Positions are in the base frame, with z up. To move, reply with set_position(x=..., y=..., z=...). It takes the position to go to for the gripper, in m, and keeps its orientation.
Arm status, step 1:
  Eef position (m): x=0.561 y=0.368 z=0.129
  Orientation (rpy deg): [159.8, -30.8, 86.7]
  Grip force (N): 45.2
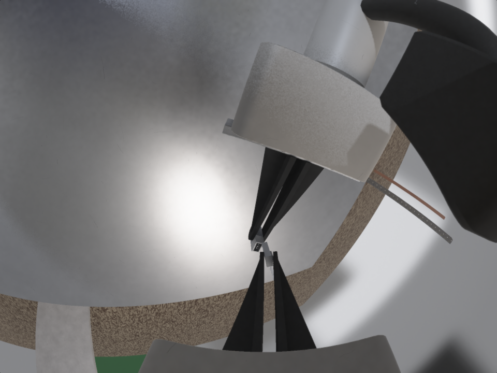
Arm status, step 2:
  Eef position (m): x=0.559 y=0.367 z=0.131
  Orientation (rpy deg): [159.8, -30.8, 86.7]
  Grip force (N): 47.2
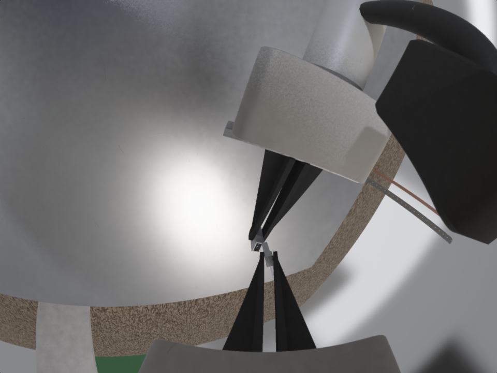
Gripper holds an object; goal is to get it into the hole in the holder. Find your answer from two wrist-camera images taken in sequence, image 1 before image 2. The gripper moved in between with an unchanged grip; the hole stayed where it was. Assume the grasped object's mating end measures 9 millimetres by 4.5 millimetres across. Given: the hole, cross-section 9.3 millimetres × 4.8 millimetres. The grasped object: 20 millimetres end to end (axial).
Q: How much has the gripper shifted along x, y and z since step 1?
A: x=-0.002 y=-0.001 z=0.002
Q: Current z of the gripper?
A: 0.131 m
